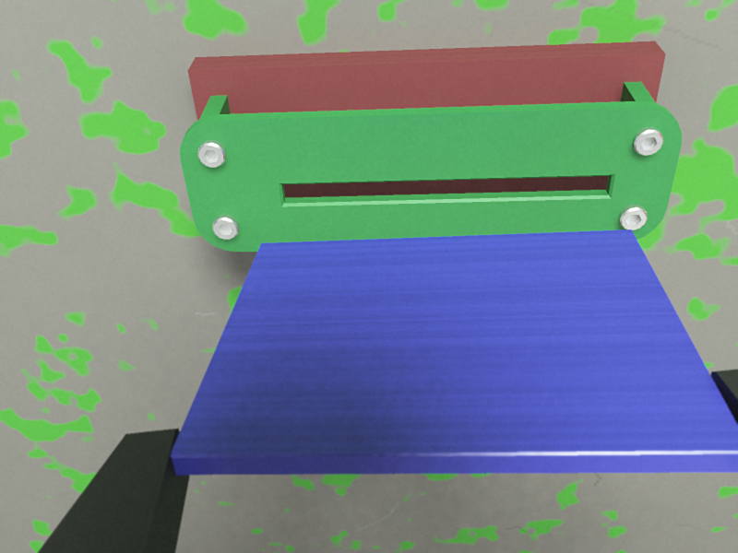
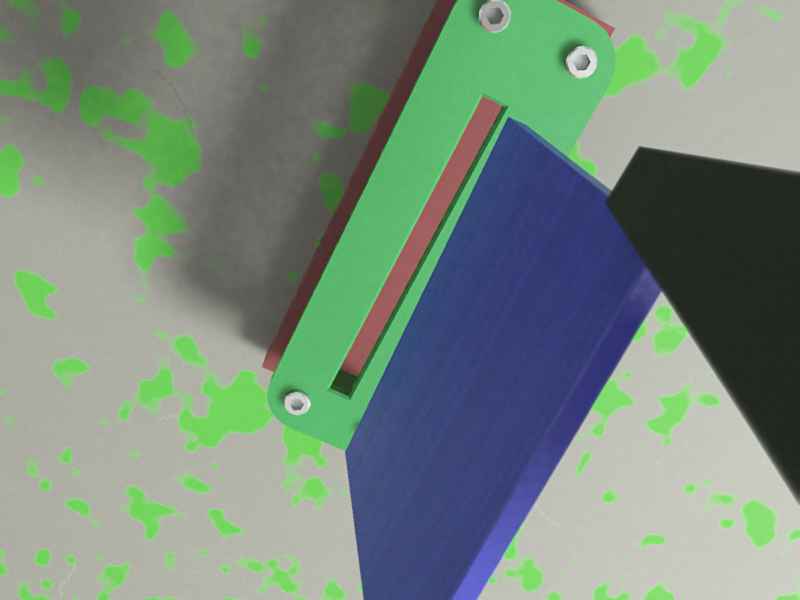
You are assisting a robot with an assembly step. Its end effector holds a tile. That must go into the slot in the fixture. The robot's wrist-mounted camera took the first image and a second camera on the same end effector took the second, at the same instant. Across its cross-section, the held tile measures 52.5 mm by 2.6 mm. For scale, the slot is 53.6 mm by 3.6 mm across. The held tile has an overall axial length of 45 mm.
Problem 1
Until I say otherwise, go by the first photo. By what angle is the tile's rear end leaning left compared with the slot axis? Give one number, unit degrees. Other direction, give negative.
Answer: 1
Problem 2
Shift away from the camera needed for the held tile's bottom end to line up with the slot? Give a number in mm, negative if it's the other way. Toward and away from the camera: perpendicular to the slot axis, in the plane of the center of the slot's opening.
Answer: 2
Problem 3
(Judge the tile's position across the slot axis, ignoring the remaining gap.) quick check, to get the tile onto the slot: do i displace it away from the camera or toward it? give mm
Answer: away from the camera, 2 mm
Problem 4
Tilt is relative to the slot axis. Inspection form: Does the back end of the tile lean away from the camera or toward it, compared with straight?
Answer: The back end leans 8° toward the camera.
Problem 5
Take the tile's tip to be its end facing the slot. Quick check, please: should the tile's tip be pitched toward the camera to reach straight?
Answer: Yes
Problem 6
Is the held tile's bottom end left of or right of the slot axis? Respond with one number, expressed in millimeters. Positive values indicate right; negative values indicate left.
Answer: -1
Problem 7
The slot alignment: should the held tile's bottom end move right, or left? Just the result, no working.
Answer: right
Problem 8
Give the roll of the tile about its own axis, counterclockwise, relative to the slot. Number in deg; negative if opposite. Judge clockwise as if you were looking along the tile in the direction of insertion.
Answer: 2
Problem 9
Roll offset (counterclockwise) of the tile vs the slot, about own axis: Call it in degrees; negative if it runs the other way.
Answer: 2
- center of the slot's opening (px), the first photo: (444, 191)
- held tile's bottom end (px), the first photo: (441, 243)
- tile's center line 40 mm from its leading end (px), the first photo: (448, 428)
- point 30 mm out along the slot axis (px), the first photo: (457, 306)
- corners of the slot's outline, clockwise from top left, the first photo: (281, 185), (612, 177), (609, 196), (283, 204)
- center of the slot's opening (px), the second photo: (410, 258)
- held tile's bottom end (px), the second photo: (428, 300)
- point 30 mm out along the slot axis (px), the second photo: (413, 342)
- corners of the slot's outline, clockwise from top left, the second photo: (482, 96), (504, 107), (348, 397), (329, 389)
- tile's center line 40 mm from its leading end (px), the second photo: (500, 478)
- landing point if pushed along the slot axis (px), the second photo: (424, 255)
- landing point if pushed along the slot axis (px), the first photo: (436, 182)
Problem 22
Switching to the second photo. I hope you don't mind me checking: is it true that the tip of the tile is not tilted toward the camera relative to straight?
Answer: No
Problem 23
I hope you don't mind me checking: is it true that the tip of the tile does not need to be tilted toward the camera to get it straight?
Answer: Yes
